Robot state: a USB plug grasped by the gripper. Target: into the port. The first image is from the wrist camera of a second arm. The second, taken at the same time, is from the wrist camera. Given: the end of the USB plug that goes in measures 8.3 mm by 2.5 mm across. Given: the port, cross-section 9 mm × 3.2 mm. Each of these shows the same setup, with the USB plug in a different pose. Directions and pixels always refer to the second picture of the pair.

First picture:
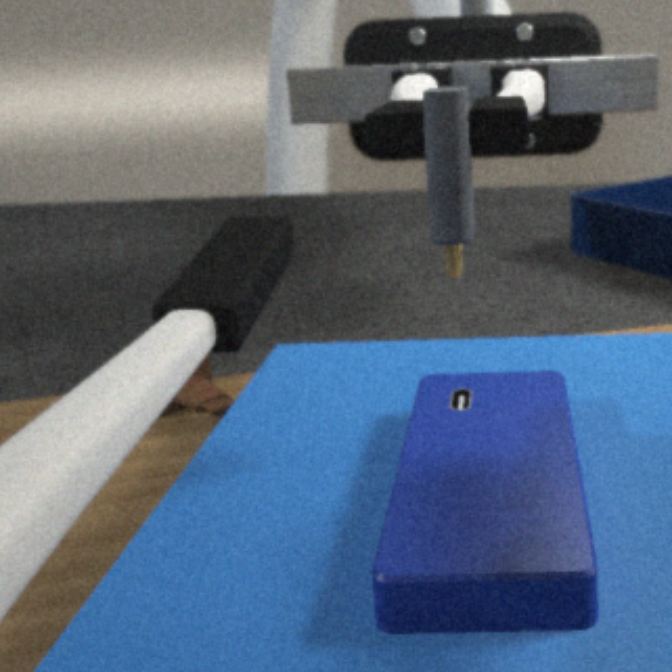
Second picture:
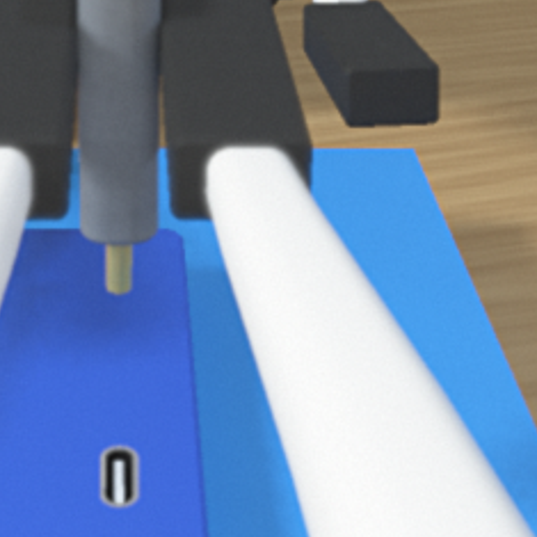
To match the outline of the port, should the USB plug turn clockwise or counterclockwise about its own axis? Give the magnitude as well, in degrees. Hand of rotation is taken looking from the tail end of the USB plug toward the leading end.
0°
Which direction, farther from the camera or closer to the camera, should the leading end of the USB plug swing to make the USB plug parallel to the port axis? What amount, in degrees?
0°
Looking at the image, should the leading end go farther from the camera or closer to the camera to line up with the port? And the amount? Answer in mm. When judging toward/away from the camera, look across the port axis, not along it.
0.0 mm
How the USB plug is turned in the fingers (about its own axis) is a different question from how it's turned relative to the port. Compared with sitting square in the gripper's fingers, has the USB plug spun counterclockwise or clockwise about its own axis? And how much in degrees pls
0°

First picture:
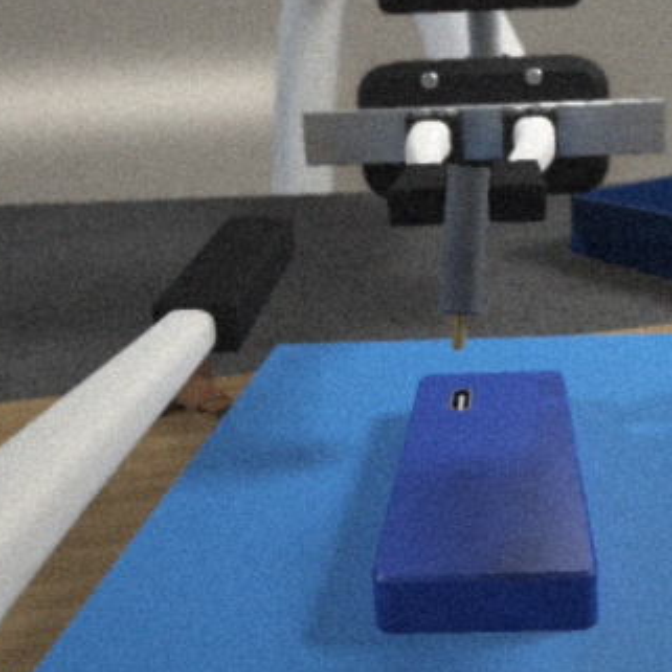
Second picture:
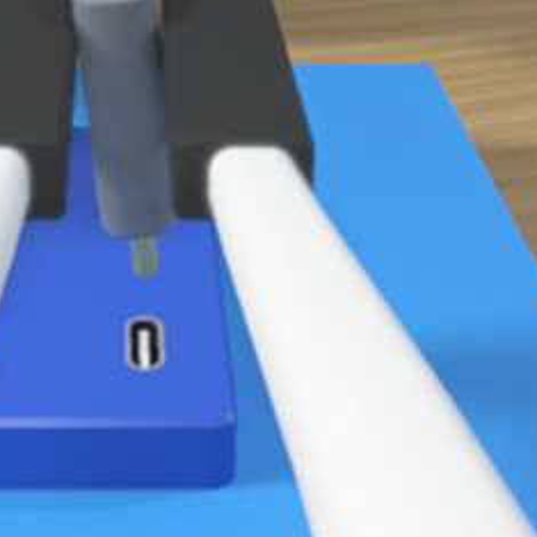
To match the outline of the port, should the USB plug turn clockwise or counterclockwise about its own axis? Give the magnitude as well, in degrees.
0°
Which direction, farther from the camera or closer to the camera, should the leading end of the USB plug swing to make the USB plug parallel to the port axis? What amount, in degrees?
9° closer
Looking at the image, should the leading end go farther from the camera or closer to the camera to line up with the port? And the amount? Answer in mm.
0.2 mm closer
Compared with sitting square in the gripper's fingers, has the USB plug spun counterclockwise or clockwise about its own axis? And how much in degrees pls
0°

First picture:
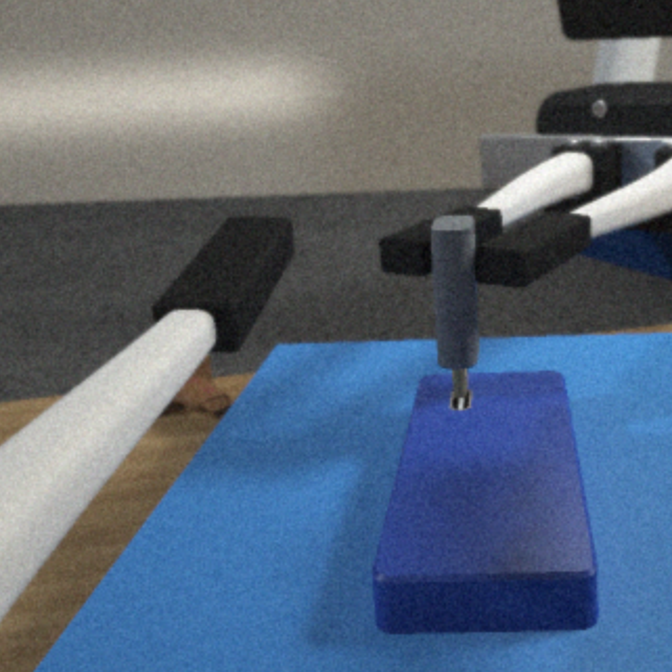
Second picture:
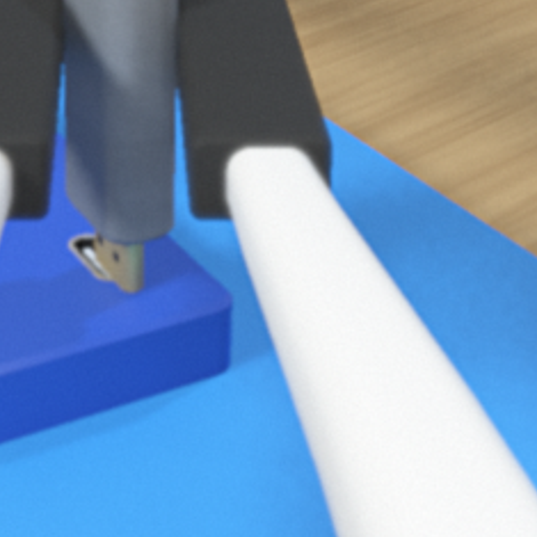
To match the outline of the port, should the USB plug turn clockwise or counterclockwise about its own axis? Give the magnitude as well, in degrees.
1° counterclockwise
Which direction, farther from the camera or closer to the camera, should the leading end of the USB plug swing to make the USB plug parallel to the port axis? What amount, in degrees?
0°
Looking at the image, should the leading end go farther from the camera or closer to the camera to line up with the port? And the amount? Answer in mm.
3.5 mm farther
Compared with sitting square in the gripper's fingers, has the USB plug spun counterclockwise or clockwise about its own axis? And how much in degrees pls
26° counterclockwise
